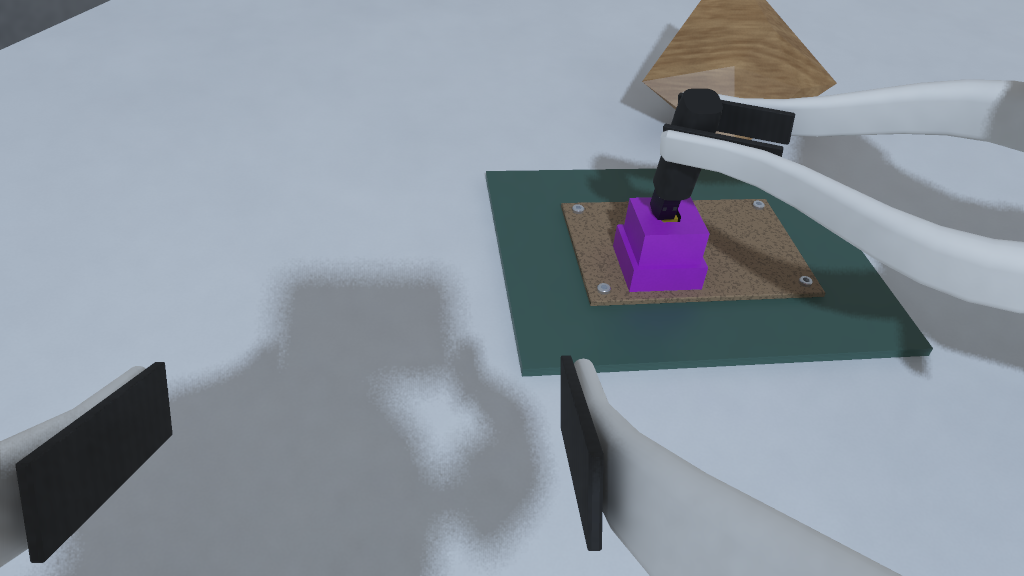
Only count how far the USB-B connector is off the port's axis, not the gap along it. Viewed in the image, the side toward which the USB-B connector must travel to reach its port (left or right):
Right
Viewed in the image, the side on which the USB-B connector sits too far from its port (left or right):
Left
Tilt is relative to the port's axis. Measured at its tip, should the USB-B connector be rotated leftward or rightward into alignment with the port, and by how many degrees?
Rightward, 4°
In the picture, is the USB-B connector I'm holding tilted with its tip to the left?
Yes
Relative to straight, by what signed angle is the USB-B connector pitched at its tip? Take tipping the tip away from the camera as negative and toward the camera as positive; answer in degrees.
-13°
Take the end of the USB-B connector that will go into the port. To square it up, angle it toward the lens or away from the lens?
Toward the lens
